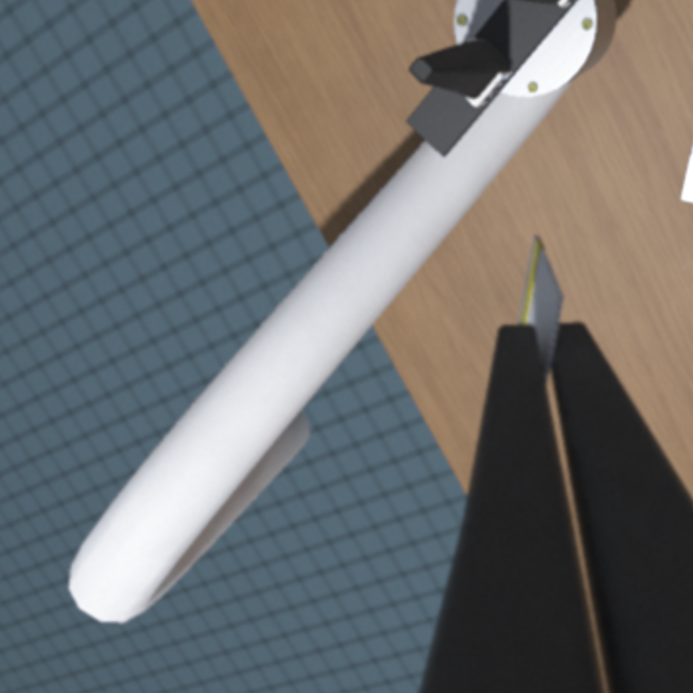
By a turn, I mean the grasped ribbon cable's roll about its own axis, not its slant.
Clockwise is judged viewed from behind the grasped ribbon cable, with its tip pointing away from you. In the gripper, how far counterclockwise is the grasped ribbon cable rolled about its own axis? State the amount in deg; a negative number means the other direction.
-11
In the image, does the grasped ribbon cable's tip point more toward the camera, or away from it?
Away
